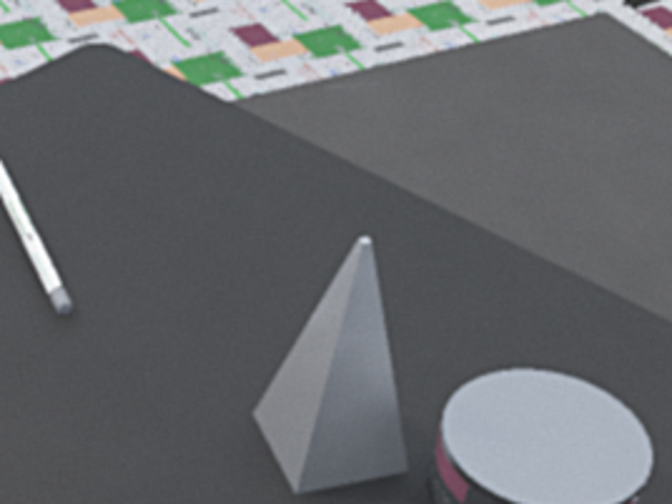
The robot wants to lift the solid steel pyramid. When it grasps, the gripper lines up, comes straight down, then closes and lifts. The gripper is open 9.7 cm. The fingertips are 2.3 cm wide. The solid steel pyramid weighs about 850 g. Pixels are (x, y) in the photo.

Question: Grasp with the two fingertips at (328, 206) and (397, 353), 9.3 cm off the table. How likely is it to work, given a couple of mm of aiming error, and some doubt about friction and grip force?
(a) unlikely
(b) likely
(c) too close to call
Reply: c
